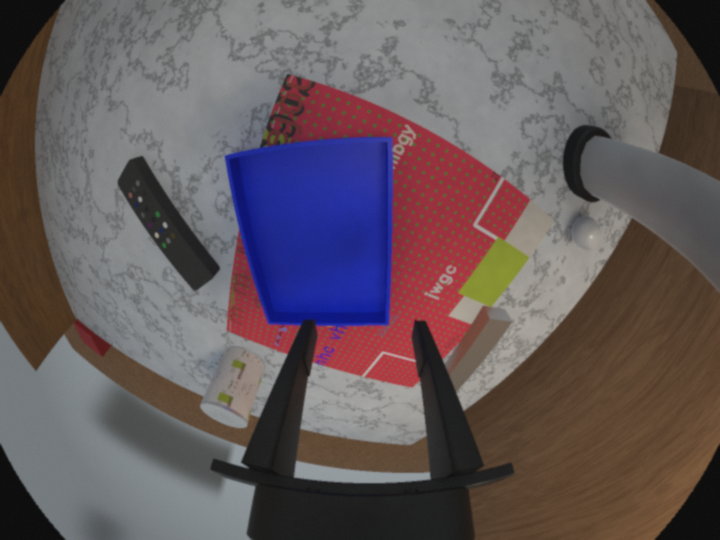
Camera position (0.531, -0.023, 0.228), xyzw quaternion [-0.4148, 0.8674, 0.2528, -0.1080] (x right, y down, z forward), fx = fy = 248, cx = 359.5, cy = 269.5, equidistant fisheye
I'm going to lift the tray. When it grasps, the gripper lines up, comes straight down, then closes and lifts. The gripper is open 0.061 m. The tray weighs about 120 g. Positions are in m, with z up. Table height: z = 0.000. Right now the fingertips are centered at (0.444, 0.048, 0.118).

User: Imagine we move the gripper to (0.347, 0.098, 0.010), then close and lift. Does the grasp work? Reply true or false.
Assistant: false

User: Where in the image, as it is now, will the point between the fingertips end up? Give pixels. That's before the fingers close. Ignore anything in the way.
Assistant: (383, 327)

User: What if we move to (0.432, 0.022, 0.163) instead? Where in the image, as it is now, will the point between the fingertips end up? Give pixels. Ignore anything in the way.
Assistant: (420, 383)

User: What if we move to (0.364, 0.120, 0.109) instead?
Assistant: (357, 398)
